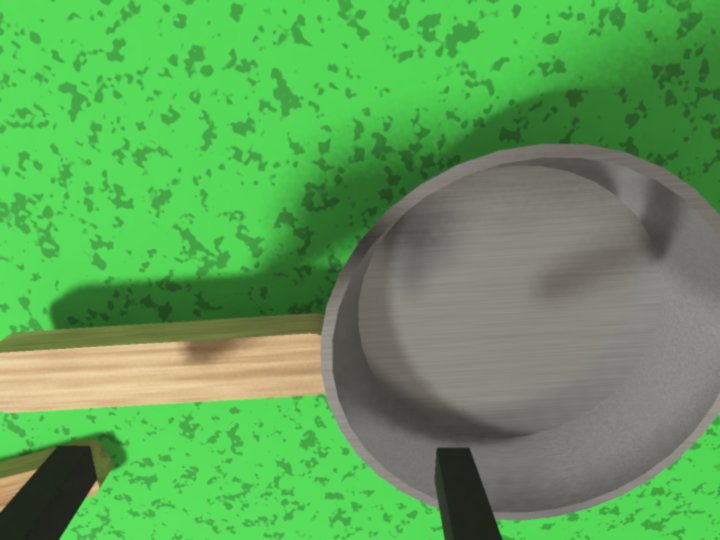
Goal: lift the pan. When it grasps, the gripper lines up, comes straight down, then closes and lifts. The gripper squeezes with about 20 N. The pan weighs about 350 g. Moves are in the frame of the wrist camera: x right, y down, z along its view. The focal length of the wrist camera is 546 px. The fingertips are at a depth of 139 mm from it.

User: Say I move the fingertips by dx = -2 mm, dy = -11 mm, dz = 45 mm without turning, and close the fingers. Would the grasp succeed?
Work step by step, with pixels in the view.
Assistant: Open fingertips: (153, 384) and (411, 385)
Their height above the table: 19 mm
Way in: a finger hits the pan at (115, 386).
Answer: No
